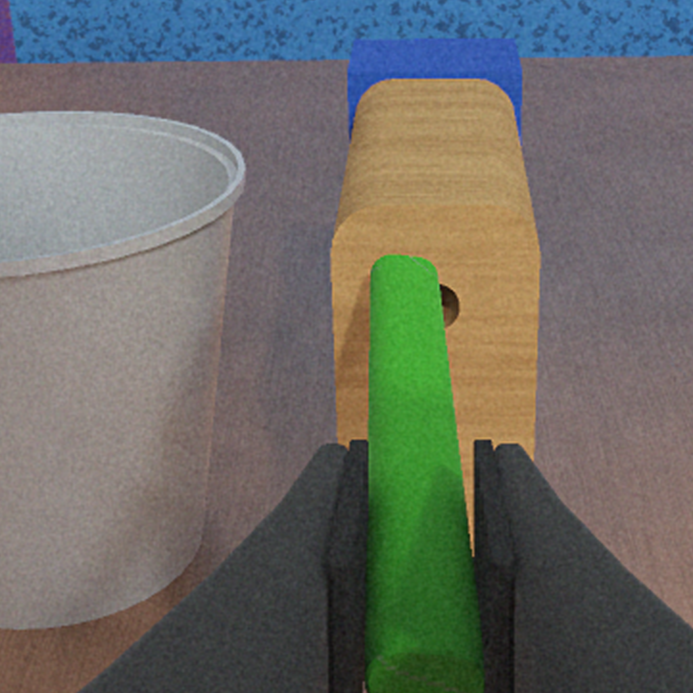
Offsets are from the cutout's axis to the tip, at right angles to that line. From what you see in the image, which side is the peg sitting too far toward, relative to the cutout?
The left
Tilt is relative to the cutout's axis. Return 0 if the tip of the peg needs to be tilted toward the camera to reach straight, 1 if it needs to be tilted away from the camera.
0
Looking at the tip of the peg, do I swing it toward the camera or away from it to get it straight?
Toward
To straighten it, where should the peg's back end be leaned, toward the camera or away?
It should be leaned away from the camera.
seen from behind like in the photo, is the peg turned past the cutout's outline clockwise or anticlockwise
clockwise
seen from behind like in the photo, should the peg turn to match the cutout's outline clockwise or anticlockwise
anticlockwise
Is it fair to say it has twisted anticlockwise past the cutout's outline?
No
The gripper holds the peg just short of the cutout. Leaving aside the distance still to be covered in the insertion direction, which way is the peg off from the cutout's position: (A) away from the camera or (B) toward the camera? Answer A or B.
B
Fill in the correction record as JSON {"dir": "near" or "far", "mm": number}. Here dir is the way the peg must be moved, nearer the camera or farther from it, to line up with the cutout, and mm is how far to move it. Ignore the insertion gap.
{"dir": "far", "mm": 6.9}
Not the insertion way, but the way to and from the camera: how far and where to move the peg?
6.9 mm farther from the camera
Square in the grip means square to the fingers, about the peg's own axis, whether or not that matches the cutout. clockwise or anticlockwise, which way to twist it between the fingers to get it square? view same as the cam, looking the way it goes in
anticlockwise
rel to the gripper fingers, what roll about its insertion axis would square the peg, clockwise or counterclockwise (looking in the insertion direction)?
counterclockwise
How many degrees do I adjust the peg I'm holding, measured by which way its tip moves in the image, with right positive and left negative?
2°
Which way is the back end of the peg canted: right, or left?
It's canted right.
